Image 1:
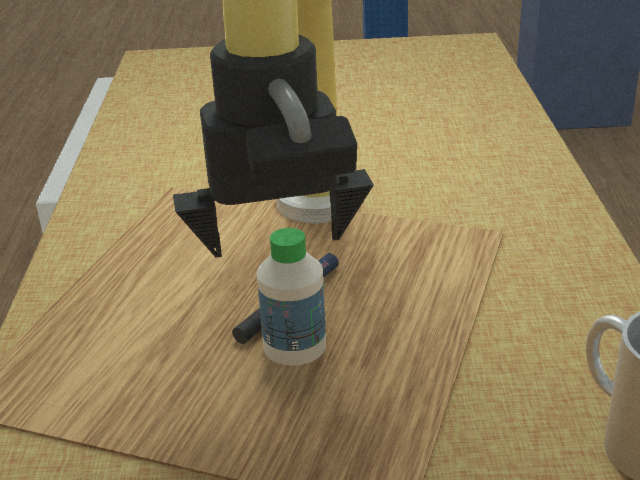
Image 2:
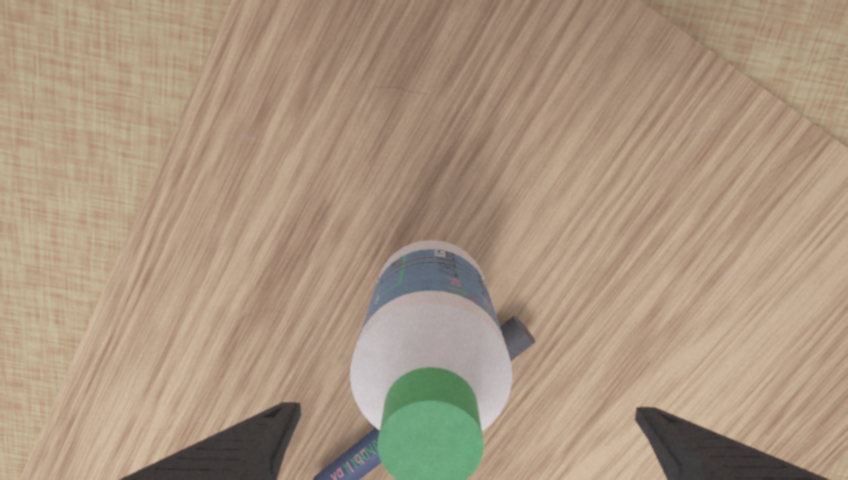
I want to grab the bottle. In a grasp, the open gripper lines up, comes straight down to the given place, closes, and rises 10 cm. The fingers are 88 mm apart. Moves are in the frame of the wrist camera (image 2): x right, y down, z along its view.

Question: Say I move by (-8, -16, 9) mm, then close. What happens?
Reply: The fingers miss it, and close on air.

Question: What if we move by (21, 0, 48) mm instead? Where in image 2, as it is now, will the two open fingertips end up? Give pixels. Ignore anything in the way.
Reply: (391, 360) and (630, 363)

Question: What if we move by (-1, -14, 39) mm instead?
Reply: (326, 328) and (579, 330)

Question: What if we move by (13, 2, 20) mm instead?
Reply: (361, 392) and (647, 396)

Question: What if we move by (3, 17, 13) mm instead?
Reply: (324, 449) and (625, 453)

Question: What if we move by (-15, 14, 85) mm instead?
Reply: (317, 371) and (513, 373)

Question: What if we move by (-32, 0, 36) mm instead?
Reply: (235, 369) and (491, 372)

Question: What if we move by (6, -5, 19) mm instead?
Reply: (338, 368) and (627, 372)
